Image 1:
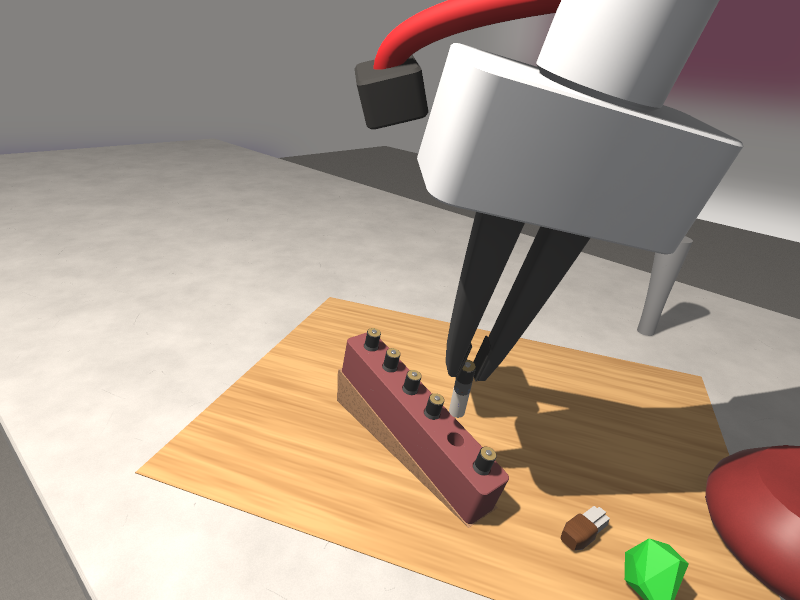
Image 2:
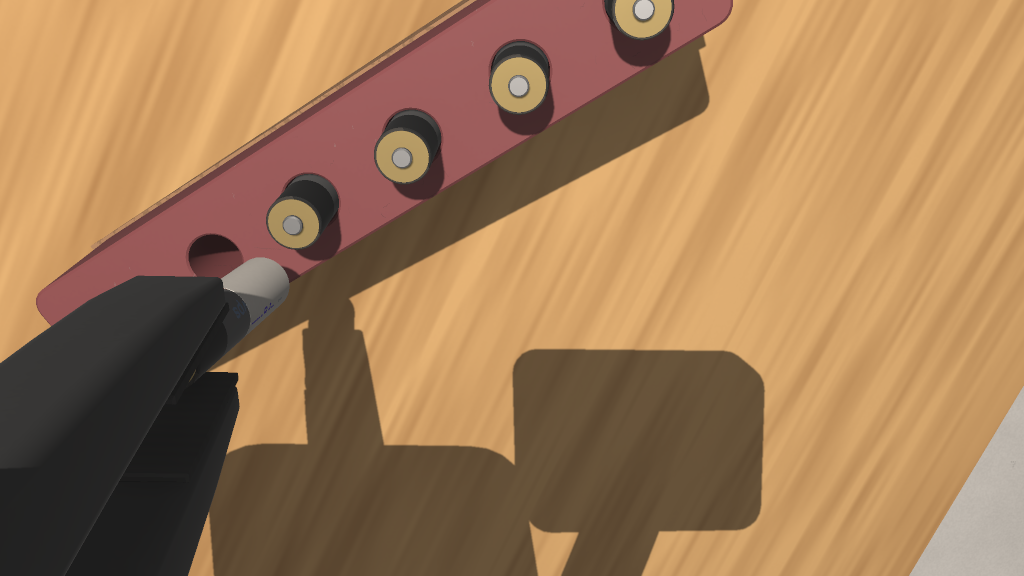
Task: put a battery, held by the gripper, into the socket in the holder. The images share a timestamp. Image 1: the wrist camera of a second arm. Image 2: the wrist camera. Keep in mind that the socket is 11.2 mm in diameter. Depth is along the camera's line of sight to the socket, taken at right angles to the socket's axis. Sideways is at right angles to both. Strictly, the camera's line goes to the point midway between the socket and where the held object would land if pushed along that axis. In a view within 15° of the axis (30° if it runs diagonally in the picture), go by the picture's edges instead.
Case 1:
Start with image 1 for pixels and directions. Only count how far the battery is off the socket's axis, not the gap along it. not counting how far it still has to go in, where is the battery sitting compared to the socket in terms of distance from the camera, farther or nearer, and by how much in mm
farther, 11.8 mm

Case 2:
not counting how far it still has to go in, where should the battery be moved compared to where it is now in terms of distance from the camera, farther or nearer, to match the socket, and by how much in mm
nearer, 11.8 mm

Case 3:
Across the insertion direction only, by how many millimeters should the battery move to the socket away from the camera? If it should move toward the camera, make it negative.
-11.8 mm

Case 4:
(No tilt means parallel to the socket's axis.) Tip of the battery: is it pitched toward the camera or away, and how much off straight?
Away, 6°

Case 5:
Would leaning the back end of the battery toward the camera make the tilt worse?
Yes

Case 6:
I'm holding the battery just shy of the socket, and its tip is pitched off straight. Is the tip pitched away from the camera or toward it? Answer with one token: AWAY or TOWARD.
AWAY

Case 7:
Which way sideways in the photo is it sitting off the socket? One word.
left

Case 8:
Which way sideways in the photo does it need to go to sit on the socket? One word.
right

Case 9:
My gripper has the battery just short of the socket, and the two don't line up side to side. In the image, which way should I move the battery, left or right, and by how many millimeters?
Right, 5.8 mm

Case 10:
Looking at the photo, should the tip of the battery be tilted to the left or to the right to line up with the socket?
To the left.

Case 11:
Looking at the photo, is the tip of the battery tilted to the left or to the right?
To the right.
